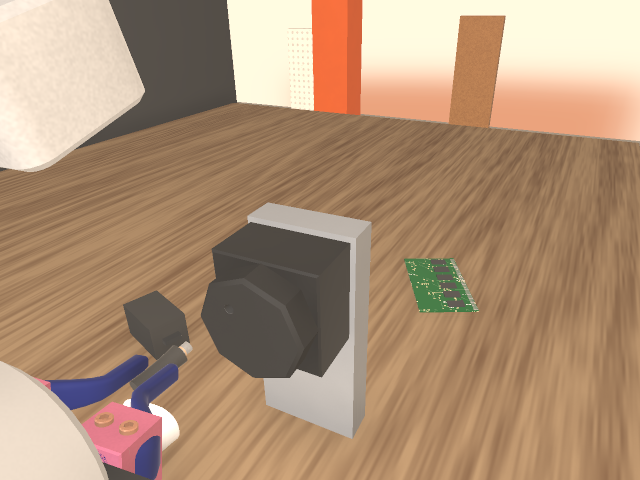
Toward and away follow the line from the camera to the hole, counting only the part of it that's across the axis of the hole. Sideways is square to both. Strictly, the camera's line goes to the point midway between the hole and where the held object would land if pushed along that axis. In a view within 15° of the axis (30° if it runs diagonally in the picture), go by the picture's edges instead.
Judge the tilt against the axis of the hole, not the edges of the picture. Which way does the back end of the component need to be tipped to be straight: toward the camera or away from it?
The back end needs to be tipped toward the camera.
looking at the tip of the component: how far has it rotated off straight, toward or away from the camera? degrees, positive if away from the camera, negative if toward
-12°
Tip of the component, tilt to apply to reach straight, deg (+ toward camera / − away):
-12°
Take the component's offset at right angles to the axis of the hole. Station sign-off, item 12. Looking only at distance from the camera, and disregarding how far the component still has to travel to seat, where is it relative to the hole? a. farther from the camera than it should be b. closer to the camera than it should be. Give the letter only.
a
